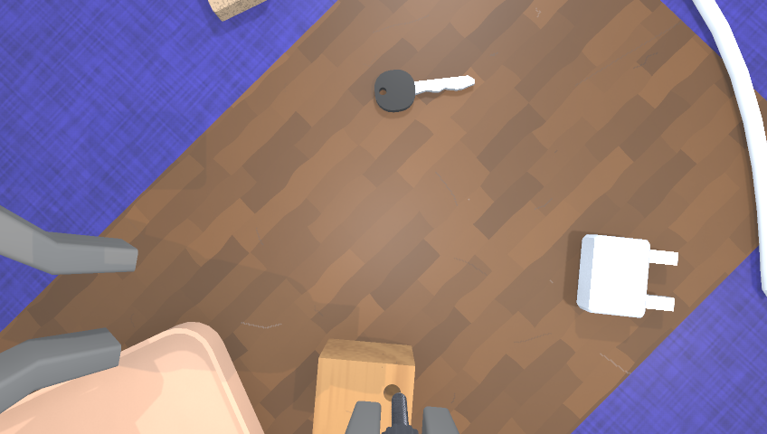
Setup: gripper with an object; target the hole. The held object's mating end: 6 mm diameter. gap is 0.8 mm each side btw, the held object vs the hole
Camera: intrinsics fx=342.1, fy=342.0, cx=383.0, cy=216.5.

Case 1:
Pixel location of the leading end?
(399, 399)
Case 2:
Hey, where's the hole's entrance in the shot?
(392, 393)
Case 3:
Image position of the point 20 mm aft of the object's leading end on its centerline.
(400, 431)
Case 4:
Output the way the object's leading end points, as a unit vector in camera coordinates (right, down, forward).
[0.02, 0.01, 1.00]
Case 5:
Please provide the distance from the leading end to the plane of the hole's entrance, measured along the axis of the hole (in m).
0.0160 m
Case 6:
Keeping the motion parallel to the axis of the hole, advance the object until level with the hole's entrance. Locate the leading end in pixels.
(398, 381)
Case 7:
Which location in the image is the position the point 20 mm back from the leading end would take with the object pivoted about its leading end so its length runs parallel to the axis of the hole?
(400, 430)
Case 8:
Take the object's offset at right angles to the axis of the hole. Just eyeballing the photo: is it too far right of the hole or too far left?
It's too far right.
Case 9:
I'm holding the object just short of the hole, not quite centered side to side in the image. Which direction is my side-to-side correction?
Leftward.
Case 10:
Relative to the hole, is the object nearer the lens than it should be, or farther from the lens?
Nearer
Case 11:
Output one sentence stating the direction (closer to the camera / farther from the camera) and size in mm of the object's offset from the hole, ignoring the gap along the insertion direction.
The object is 5.0 mm closer to the camera.
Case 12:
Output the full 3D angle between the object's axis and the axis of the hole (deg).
1 degree
